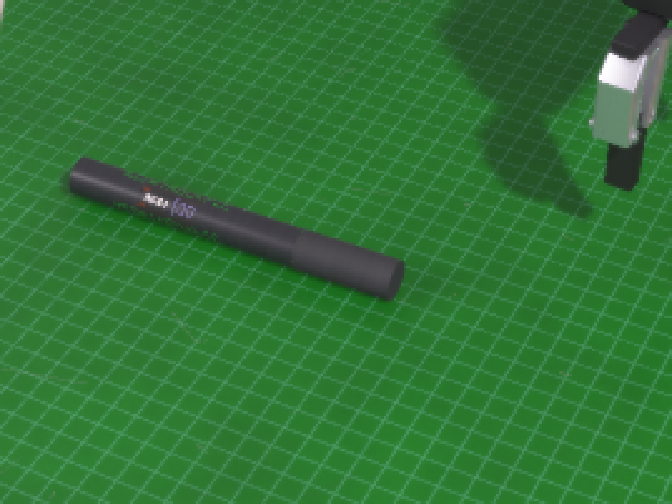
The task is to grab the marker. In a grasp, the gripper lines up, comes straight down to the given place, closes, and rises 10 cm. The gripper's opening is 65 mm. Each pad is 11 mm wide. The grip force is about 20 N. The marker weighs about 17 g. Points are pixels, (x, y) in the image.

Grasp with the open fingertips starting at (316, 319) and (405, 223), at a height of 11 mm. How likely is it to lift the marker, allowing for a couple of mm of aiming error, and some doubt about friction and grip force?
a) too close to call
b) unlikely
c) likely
a
